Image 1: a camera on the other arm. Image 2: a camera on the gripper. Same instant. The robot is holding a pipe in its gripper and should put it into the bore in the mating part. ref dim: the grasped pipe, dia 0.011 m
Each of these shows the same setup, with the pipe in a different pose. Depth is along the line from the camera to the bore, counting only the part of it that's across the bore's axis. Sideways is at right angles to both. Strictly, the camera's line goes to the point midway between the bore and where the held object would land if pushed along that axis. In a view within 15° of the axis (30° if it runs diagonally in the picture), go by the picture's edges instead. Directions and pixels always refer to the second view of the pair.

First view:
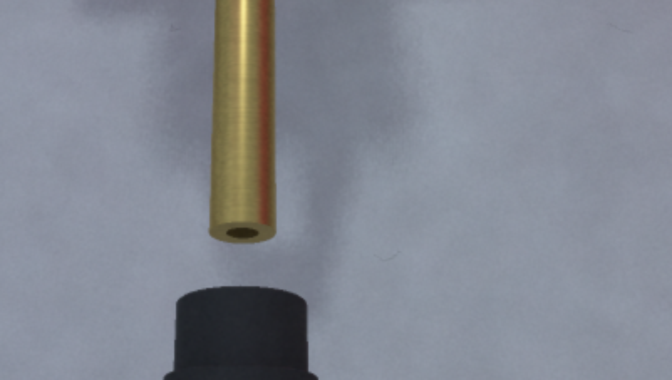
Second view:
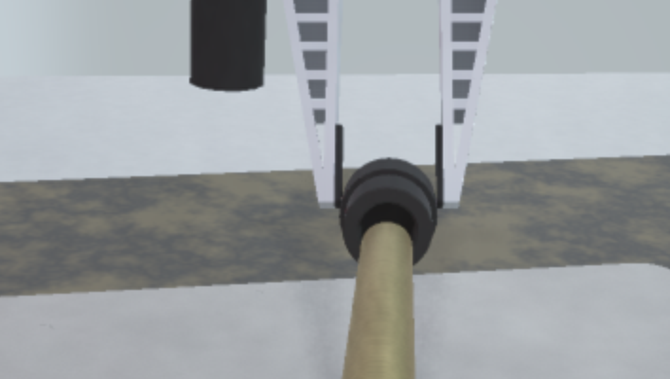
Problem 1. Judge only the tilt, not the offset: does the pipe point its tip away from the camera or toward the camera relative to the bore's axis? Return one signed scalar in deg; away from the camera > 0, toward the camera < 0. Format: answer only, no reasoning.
0
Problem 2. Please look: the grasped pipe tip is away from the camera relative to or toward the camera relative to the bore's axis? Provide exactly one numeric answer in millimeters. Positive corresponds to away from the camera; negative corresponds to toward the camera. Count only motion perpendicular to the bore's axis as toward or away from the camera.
0.0
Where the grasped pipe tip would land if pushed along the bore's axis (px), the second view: (387, 231)

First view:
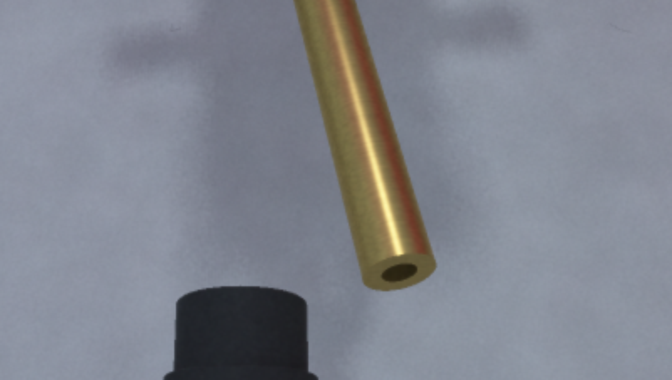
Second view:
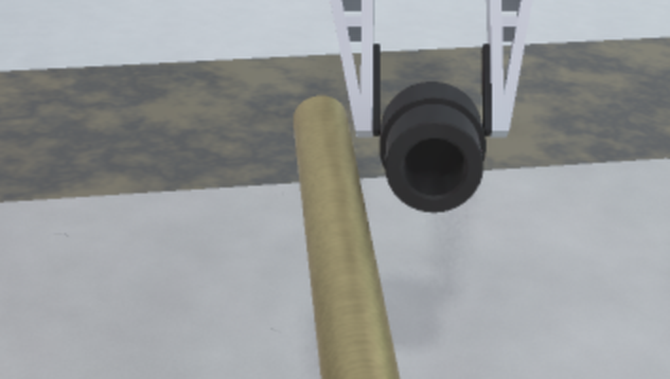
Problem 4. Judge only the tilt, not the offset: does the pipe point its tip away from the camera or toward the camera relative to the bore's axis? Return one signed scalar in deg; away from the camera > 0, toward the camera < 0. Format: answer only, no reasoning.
-12
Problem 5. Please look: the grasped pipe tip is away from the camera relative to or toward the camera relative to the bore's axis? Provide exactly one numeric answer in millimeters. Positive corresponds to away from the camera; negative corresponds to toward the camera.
-9.4
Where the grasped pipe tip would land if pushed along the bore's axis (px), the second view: (320, 116)

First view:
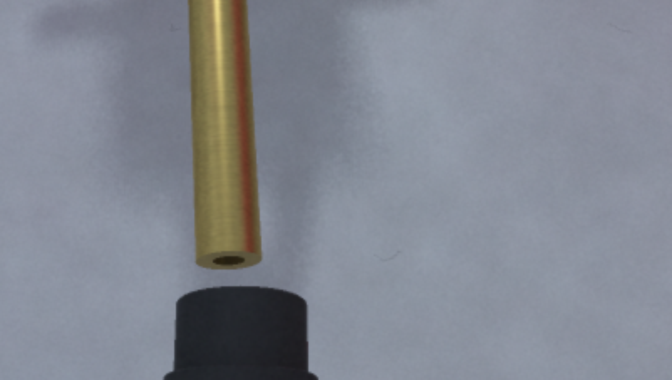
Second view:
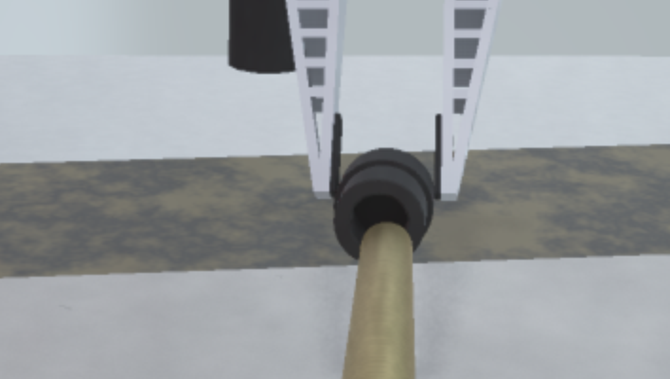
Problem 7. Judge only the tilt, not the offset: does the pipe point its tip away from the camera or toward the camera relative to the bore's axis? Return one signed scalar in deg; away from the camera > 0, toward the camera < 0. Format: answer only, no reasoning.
2
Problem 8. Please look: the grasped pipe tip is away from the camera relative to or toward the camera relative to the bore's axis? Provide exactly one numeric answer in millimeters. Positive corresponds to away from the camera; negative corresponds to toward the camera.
2.1
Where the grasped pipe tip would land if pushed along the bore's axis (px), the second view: (389, 235)

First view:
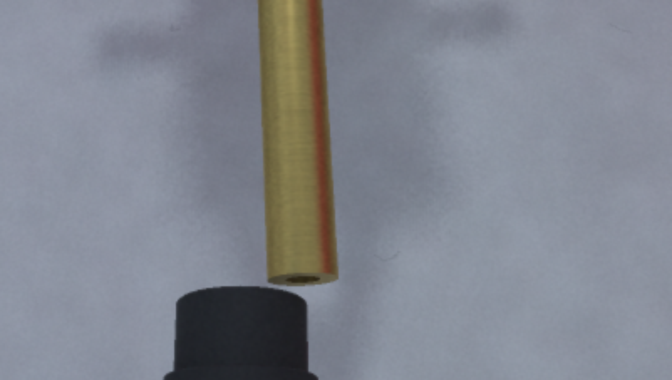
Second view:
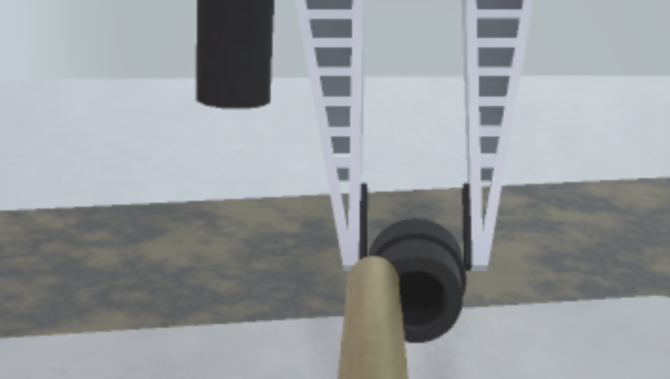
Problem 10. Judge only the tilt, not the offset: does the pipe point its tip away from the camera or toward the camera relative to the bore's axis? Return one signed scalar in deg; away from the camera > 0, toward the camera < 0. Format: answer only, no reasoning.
5
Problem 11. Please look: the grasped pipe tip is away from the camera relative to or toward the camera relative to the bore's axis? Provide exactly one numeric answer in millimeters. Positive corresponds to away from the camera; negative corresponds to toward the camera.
-5.0
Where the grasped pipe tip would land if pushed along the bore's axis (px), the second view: (373, 277)

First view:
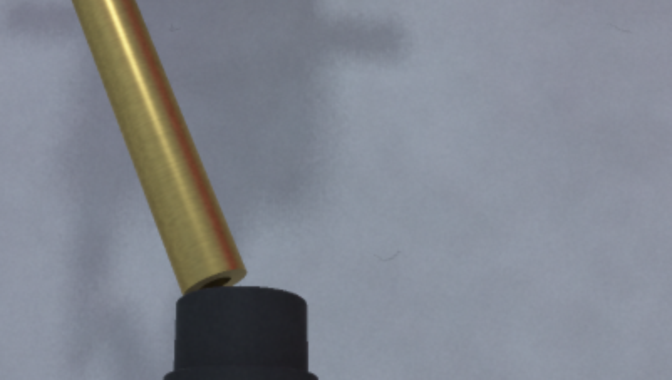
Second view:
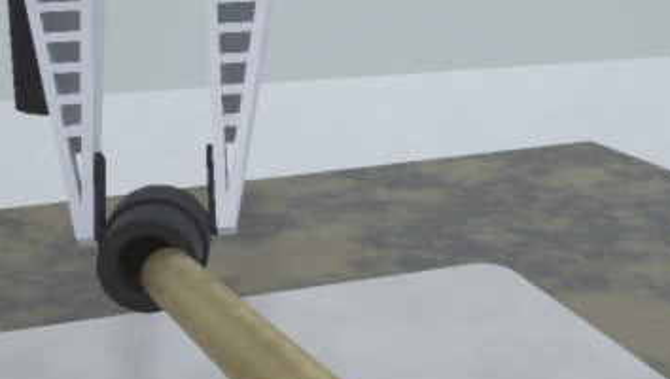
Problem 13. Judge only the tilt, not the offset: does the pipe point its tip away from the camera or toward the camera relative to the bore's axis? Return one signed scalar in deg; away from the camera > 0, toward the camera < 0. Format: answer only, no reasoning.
9
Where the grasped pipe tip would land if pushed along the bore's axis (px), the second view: (169, 268)
